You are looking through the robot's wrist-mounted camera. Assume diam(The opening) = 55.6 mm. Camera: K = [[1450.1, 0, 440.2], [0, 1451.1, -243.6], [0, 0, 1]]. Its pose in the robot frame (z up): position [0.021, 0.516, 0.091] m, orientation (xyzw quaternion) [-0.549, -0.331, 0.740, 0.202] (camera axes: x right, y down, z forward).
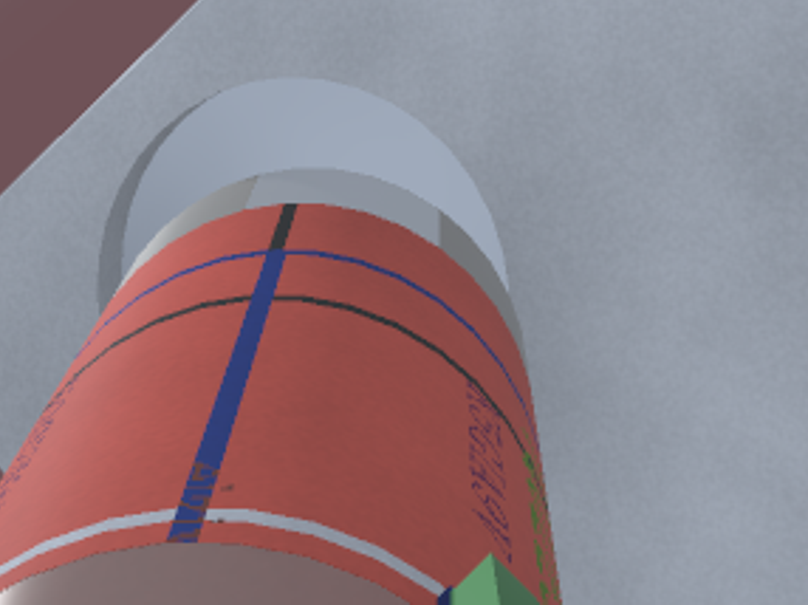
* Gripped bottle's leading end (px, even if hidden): [313, 376]
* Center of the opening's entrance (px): [297, 293]
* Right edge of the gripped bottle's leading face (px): [510, 373]
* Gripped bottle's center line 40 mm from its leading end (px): [276, 561]
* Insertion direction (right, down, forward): [0.19, 0.07, 0.98]
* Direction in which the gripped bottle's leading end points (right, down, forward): [0.00, 0.00, 1.00]
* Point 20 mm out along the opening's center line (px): [249, 344]
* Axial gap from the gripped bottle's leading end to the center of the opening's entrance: 13.2 mm
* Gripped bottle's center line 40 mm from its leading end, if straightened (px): [196, 527]
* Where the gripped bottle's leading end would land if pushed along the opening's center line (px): [341, 340]

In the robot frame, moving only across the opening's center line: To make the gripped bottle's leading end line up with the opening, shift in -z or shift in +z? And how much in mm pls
+z, 8.1 mm

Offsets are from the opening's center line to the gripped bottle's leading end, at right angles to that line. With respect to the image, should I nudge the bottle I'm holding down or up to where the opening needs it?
up

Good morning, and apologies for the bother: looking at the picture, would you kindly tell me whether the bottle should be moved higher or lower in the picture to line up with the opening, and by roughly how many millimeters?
Higher, by 5.6 mm

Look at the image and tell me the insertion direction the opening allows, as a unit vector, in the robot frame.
[-0.98, -0.19, 0.00]

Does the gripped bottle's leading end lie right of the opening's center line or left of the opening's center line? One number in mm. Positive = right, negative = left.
+5.9

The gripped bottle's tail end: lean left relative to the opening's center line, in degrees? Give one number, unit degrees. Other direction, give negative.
-10.7

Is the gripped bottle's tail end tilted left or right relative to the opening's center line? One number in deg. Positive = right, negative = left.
+10.7

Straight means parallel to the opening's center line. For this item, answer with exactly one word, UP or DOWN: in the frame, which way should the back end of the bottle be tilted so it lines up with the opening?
UP

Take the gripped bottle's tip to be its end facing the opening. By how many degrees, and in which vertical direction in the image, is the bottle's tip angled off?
3.9° up

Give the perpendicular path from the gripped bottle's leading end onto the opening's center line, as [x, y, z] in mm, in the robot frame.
[0.1, -0.4, 8.1]
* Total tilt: 11.4 degrees
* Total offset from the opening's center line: 8.2 mm
